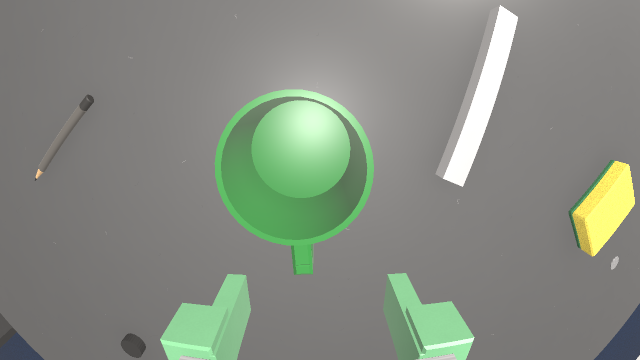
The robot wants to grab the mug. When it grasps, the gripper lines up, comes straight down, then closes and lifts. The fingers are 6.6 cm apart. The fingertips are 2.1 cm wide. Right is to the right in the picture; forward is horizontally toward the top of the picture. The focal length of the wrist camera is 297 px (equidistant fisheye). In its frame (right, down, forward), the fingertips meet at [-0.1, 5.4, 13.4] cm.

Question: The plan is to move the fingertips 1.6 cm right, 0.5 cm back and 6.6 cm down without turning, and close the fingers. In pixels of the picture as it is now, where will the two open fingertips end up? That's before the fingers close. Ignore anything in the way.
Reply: [291, 243] and [386, 242]

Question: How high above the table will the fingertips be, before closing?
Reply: 4.2 cm

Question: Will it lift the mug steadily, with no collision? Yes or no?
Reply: Yes
